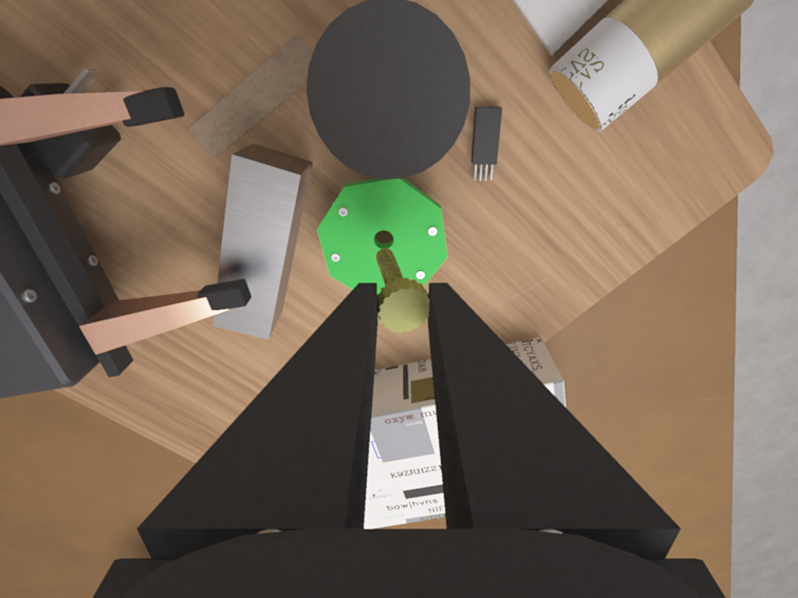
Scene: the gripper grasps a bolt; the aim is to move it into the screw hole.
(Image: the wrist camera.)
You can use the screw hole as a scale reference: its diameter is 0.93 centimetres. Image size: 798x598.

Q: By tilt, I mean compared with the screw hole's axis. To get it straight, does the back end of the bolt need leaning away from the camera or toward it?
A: Toward the camera

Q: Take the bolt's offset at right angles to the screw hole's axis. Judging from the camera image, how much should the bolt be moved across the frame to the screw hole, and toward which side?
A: 0.9 mm toward the left

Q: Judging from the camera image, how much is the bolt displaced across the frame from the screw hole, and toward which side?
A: 0.9 mm toward the right

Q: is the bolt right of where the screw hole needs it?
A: yes

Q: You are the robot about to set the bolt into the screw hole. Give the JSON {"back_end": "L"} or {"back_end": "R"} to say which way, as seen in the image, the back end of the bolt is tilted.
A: {"back_end": "R"}

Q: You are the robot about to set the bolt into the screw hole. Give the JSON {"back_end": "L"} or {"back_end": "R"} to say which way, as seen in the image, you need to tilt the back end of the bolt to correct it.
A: {"back_end": "L"}

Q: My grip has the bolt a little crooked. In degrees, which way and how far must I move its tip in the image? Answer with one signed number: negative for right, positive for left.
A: -12.7°
